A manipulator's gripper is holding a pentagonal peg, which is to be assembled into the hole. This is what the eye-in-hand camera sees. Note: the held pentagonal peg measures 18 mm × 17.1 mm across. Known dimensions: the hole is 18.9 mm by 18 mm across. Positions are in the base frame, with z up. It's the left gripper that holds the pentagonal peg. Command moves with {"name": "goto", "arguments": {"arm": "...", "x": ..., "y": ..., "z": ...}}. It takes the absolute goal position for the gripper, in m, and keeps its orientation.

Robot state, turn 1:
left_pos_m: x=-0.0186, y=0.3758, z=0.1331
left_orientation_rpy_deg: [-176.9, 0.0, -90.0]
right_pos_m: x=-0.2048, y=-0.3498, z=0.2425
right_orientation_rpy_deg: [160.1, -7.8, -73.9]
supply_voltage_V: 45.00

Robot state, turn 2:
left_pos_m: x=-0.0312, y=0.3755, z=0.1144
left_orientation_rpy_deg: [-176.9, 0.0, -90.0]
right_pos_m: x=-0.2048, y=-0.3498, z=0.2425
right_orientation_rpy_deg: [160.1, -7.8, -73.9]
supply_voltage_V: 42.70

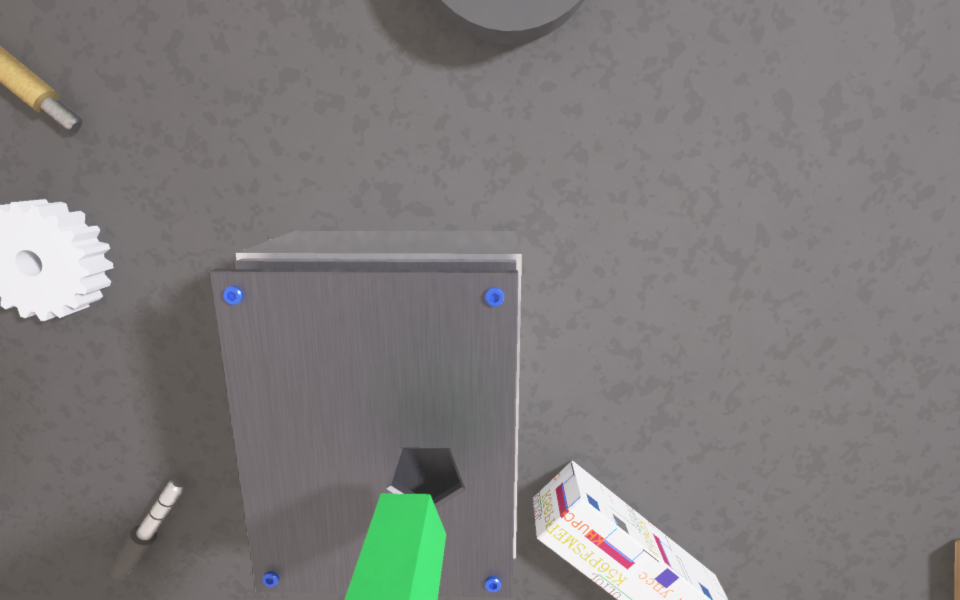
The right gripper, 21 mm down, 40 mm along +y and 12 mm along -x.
{"name": "goto", "arguments": {"arm": "right", "x": -0.2168, "y": -0.3098, "z": 0.2215}}

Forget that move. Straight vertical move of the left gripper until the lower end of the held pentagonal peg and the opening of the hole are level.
{"name": "goto", "arguments": {"arm": "left", "x": -0.0312, "y": 0.3755, "z": 0.0974}}

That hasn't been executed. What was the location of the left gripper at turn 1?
x=-0.0186, y=0.3758, z=0.1331

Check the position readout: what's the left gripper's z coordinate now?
0.1144 m
